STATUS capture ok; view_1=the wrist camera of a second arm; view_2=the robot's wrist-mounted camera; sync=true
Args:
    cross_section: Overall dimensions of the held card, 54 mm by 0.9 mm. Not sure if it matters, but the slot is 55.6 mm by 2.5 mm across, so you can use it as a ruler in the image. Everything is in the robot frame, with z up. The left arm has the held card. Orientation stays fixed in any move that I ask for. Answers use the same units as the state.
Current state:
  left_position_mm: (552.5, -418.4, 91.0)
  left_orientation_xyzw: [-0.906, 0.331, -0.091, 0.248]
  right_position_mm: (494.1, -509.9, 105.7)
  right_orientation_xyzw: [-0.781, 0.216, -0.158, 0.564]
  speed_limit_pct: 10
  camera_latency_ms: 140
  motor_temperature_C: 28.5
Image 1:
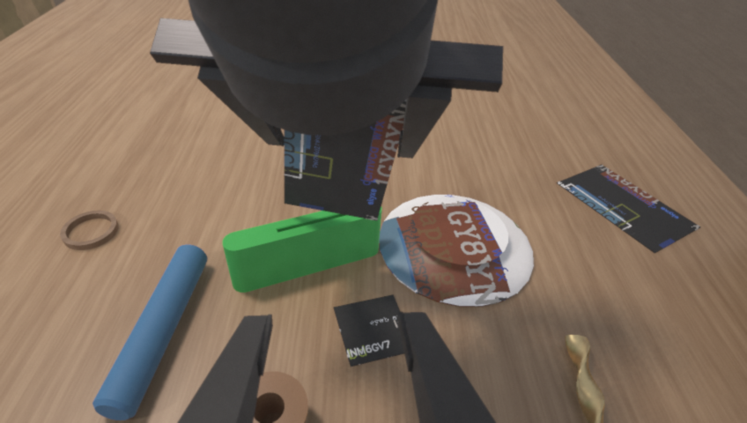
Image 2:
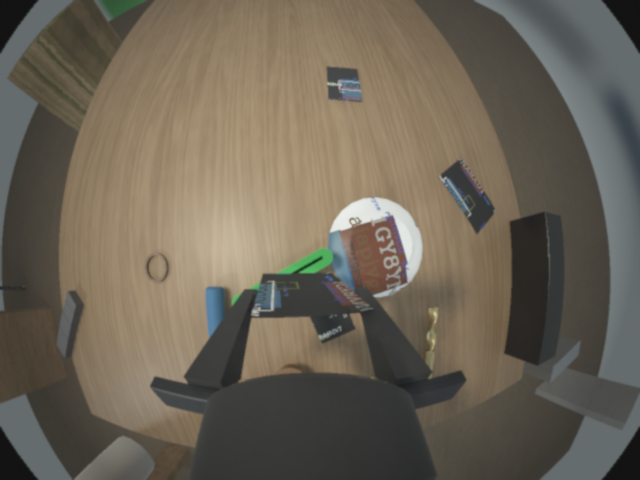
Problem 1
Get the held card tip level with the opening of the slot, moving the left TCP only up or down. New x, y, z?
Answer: (552.5, -418.4, 85.7)
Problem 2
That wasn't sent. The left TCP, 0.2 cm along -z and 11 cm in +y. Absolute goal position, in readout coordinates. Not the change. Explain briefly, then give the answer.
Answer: Now at (552.5, -418.4, 91.0)
Move by (0.0, 110.0, -2.0)
x: 552.5 + 0.0 = 552.5
y: -418.4 + 110.0 = -308.4
z: 91.0 - 2.0 = 89.0
Answer: (552.5, -308.4, 89.0)
